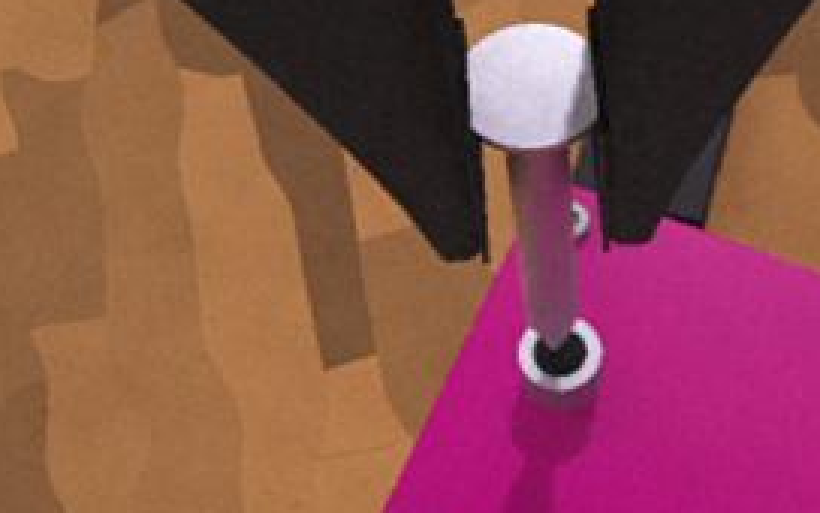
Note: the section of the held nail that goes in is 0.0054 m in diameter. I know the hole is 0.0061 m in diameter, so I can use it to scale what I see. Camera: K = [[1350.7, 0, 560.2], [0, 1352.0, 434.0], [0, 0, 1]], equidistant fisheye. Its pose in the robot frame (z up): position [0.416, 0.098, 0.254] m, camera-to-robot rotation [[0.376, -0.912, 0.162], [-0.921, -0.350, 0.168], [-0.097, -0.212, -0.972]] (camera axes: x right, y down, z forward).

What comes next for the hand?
It's lined up and straight, so slide it straight in.
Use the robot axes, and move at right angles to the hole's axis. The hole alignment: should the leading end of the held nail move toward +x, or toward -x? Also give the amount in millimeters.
0.0 mm
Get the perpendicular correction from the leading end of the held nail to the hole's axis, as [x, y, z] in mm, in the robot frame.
[0.0, -0.5, 0.0]
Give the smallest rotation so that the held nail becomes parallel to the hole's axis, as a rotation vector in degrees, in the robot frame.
[0, 0, 0]
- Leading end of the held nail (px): (554, 347)
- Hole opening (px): (559, 352)
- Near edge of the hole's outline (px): (561, 377)
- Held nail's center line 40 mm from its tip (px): (536, 143)
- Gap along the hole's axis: 1.0 mm
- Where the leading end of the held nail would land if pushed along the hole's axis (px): (555, 350)
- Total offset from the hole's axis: 0.5 mm
